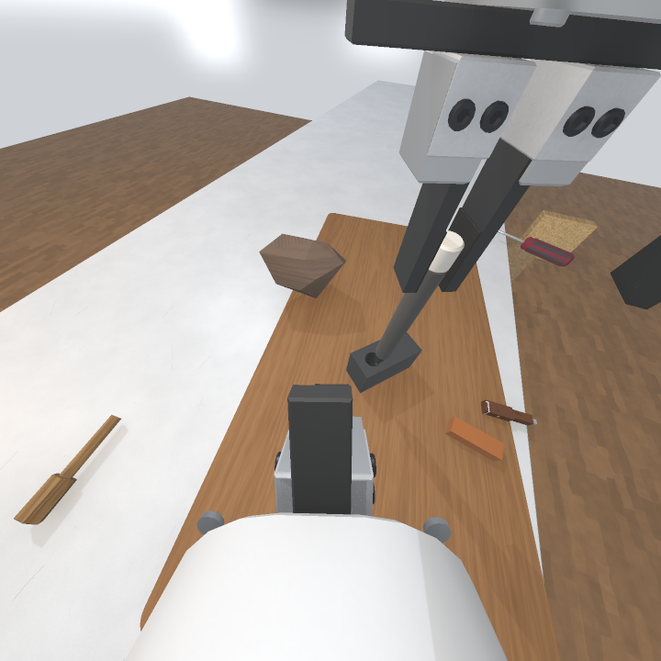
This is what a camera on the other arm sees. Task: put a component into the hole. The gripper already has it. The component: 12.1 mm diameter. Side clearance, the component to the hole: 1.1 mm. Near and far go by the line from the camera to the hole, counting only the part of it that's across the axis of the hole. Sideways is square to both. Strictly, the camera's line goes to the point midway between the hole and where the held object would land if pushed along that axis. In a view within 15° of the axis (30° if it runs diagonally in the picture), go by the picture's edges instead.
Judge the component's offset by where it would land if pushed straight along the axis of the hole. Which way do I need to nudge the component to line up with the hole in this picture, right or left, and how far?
Left, 4 mm
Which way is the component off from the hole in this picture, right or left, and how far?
Right, 4 mm
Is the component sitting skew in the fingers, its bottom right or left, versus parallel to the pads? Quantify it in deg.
Right, 1 deg
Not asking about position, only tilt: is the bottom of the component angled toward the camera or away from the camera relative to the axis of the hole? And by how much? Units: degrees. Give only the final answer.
Away, 4 deg
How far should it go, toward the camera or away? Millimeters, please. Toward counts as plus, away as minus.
-6 mm
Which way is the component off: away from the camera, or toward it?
toward
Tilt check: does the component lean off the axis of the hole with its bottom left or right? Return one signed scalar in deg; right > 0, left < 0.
-2
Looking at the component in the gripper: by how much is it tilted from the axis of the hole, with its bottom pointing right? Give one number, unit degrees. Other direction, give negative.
-2
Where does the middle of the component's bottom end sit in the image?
(375, 364)
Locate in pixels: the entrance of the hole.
(372, 359)
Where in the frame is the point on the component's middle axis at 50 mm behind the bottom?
(392, 336)
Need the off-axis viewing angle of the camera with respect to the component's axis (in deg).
26 deg
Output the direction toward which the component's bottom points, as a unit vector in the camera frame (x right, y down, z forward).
[-0.05, 0.50, 0.86]
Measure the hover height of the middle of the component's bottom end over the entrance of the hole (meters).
0.004 m
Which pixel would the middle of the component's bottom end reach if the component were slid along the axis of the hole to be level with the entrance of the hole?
(374, 366)
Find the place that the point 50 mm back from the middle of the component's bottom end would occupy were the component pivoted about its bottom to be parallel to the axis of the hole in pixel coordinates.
(391, 331)
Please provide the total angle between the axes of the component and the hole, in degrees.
5 deg
